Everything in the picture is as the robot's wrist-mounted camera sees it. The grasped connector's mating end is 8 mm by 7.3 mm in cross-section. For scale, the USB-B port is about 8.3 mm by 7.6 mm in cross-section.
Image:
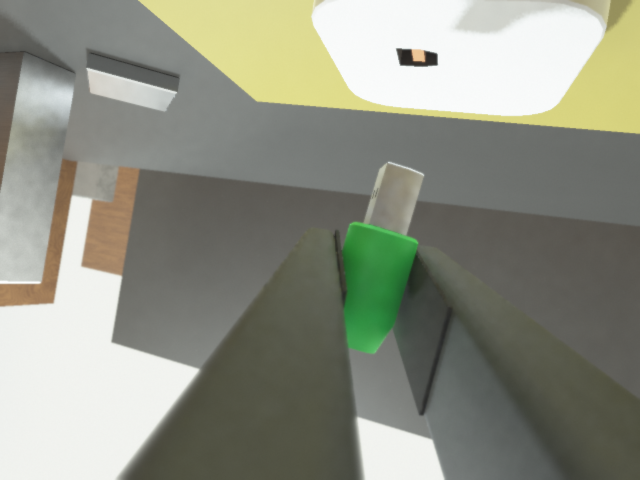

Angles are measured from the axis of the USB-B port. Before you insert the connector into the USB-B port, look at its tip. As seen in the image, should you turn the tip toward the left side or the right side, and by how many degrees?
The left side, 7.3 degrees
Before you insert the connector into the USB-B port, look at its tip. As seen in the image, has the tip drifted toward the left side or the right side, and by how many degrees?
The right side, 7.3 degrees
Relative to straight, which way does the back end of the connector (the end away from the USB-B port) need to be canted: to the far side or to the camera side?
Far side
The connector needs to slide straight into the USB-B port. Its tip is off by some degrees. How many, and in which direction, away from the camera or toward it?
1.8 degrees, away from the camera.
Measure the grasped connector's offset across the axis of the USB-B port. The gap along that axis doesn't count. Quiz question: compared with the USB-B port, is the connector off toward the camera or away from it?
Toward it
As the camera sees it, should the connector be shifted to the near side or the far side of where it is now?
the far side
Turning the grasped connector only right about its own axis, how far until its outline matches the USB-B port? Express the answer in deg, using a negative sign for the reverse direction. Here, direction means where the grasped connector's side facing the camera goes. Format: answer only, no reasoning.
-18.0
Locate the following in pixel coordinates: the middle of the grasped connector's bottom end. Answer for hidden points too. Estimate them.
(402, 170)
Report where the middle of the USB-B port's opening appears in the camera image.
(417, 58)
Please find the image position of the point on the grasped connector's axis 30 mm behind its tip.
(356, 323)
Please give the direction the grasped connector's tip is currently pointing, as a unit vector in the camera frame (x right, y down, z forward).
[0.29, -0.96, 0.02]
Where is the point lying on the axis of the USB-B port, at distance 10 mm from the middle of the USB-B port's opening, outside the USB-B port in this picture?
(409, 110)
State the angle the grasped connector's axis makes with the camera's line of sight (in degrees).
78.4°
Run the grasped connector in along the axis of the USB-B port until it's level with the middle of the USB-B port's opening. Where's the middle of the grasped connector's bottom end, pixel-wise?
(420, 57)
